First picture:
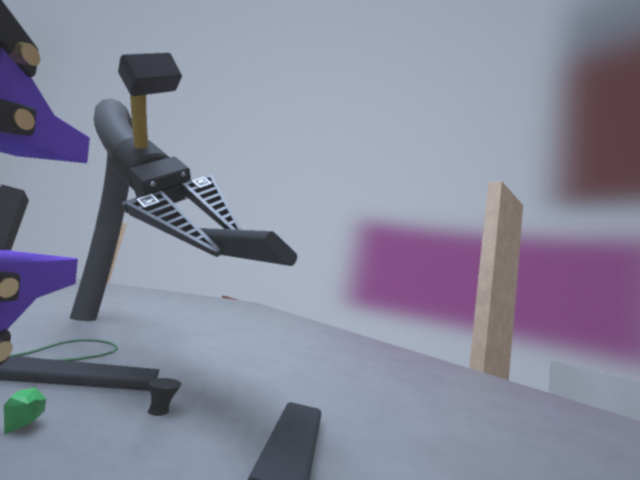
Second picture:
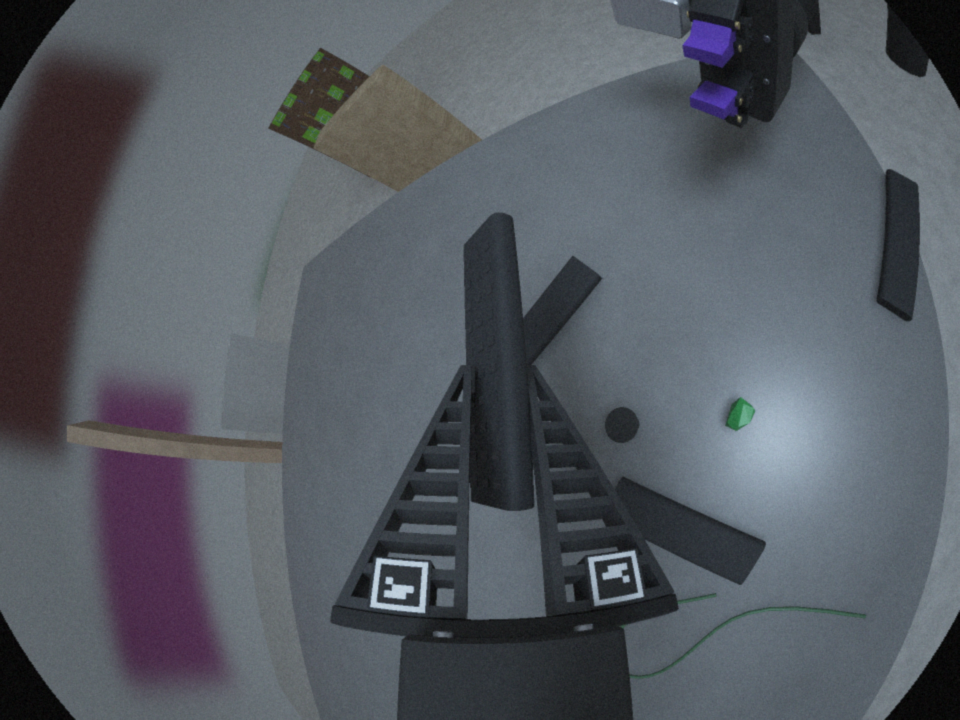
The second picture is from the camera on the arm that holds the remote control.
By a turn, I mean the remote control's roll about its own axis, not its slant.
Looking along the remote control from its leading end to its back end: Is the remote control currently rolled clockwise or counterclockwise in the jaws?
counterclockwise
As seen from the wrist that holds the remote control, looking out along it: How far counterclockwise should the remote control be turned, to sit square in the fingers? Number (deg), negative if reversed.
29
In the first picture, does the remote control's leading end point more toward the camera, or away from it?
toward
